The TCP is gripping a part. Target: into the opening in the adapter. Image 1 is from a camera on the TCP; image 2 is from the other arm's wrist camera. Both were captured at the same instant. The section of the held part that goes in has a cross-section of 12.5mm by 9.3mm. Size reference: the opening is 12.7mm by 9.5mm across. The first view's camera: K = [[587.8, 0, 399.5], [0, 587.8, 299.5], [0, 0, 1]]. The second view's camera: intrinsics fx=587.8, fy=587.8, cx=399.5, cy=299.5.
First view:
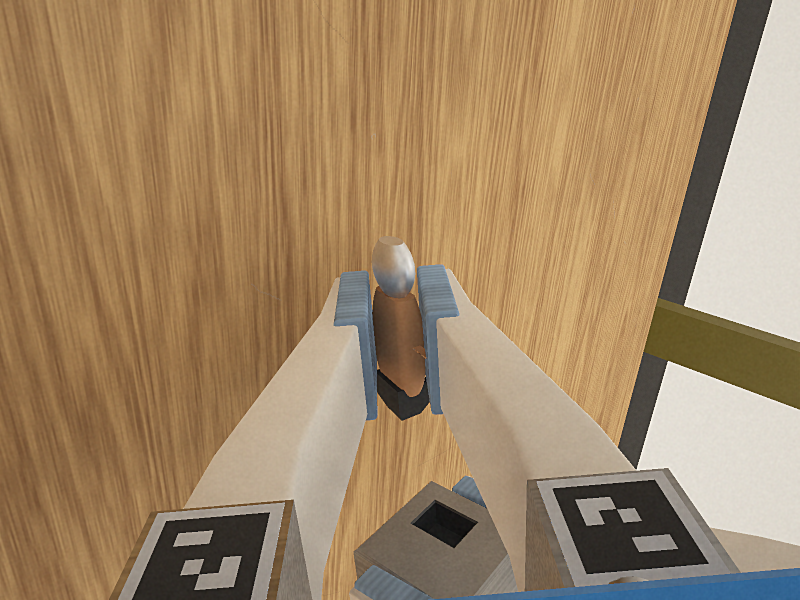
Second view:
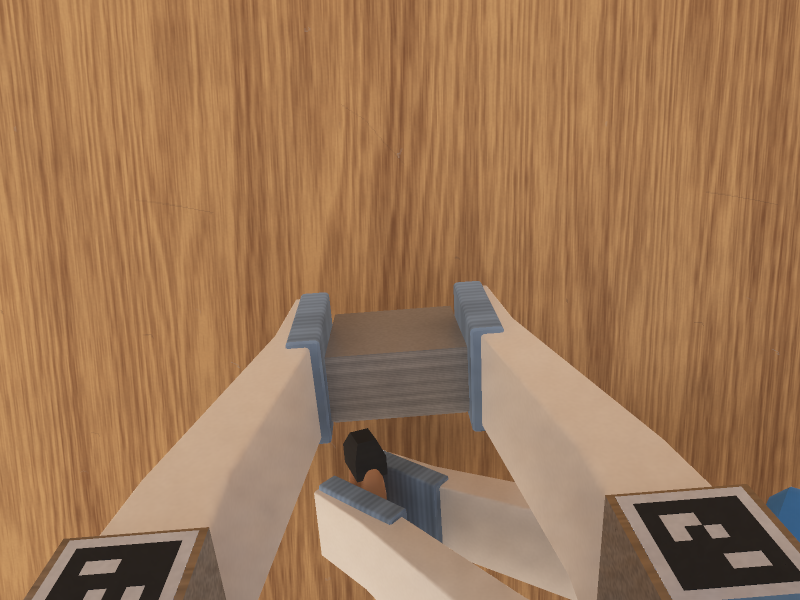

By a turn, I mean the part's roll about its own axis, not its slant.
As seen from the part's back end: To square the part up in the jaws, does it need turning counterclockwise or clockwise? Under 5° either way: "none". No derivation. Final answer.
Clockwise
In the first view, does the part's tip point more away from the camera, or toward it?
Away
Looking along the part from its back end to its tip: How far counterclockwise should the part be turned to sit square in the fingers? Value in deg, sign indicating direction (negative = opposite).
-28
